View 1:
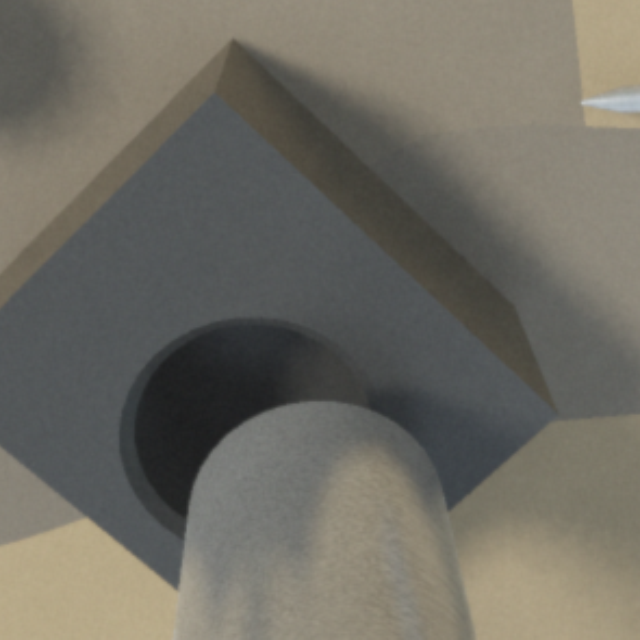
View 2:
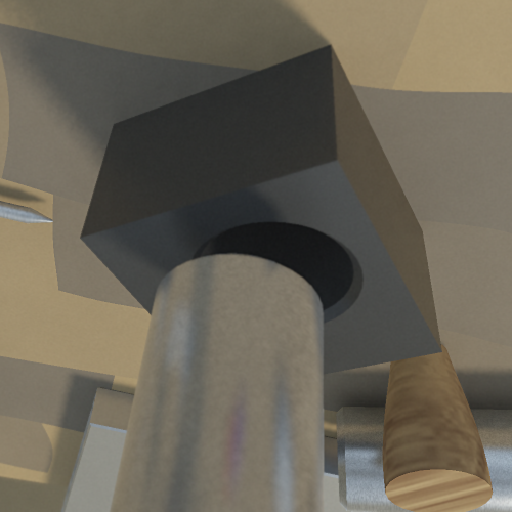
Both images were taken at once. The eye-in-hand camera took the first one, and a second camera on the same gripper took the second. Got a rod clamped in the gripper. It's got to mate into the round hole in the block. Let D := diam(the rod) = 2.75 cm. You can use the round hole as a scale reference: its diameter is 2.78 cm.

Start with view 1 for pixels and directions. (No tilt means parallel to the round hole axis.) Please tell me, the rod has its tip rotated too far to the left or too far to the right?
Too far to the left.

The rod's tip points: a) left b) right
a

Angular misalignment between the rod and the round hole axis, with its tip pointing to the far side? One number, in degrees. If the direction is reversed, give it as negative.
-0.7

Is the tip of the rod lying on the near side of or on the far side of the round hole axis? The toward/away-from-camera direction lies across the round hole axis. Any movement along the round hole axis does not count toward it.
Far side

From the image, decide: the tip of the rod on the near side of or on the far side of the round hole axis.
Far side
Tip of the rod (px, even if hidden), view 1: [316, 505]
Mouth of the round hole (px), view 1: [253, 440]
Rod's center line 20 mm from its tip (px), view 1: [323, 629]
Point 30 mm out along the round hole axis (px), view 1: [238, 610]
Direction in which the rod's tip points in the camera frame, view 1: [-0.05, -0.27, 0.96]
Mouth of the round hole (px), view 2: [275, 280]
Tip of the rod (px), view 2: [239, 300]
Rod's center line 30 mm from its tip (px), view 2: [220, 480]
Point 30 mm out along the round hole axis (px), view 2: [269, 443]
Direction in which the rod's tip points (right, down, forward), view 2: [0.12, -0.65, 0.75]
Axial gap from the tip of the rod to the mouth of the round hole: 8.6 mm
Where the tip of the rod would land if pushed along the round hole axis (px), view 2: [242, 259]
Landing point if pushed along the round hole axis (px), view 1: [316, 463]
